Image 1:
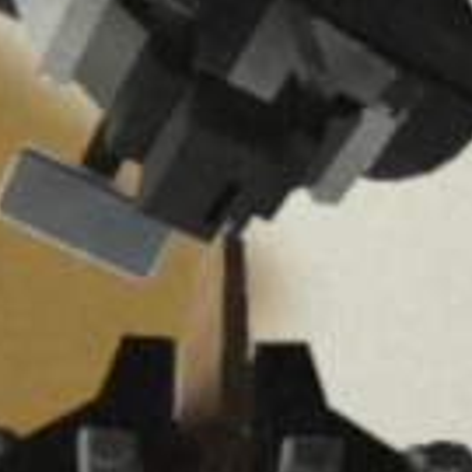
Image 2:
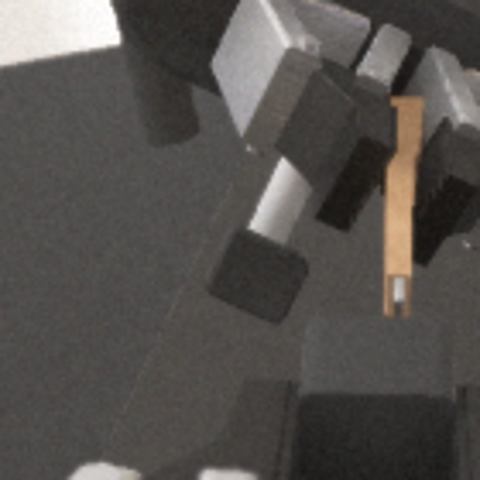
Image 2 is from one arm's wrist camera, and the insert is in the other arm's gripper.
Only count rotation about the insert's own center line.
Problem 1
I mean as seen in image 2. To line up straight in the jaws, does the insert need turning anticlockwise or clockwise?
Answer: Clockwise
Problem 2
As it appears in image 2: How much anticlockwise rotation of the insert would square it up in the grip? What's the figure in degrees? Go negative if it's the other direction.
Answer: -26
